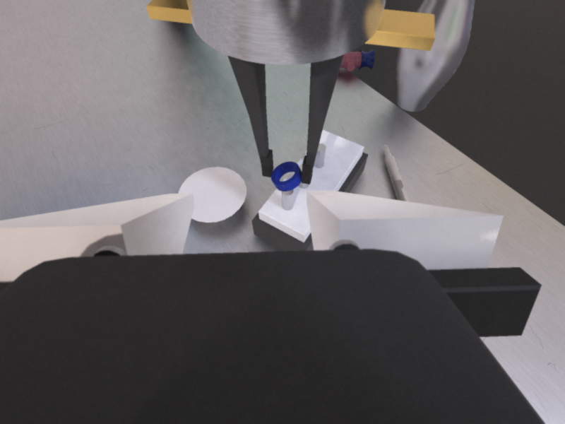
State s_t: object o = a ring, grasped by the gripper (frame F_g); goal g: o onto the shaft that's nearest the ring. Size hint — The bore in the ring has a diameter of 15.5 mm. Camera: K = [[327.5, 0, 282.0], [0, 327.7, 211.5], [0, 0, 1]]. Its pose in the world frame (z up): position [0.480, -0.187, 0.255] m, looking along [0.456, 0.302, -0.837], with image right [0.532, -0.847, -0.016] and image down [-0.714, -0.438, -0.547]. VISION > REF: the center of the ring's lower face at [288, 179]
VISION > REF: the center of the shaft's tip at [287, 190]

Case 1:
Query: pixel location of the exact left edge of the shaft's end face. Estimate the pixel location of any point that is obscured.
[281, 190]
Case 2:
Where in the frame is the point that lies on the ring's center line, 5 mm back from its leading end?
[286, 175]
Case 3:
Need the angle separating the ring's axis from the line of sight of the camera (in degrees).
47°
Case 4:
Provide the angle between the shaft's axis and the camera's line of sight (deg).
37°
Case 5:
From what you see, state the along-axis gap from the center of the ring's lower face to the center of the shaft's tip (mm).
7.4 mm
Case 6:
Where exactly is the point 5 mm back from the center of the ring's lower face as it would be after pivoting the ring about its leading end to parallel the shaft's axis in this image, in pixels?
[288, 175]
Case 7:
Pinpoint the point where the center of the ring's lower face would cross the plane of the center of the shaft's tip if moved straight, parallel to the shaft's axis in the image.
[288, 185]
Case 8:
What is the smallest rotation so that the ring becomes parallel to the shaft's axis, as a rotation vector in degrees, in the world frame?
[20, 7, 0]
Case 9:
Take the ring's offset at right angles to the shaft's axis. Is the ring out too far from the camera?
Yes
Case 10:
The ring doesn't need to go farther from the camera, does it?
No, it doesn't.
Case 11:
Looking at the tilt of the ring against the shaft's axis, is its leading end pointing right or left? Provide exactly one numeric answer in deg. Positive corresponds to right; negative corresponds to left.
21
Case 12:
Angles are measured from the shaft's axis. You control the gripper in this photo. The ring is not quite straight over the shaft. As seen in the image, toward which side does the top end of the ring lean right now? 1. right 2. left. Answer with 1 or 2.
2
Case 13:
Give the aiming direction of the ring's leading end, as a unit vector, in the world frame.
[0.13, -0.34, -0.93]
